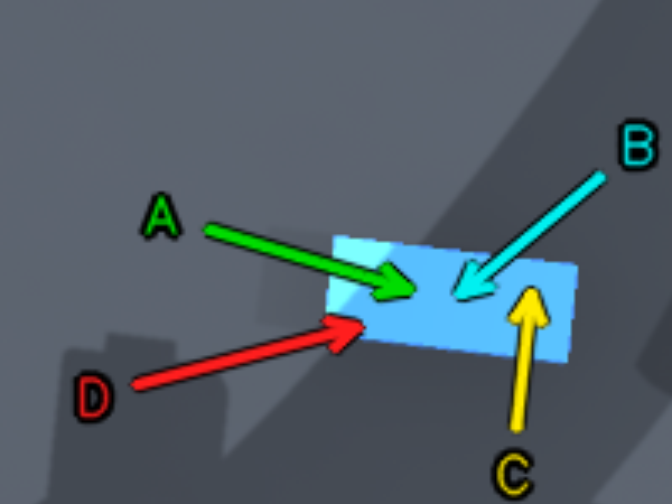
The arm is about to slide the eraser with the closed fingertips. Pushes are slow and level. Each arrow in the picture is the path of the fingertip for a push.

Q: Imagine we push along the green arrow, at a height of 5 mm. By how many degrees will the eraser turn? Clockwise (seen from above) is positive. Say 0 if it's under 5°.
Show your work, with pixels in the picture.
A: The push goes from (209, 229) to (407, 289).
In the picture, it goes mostly right.
The center of mass is at (449, 300).
The push's line passes through the center of mass.
Pushing right, through the center of mass, slides it with almost no turn.
Answer: 0
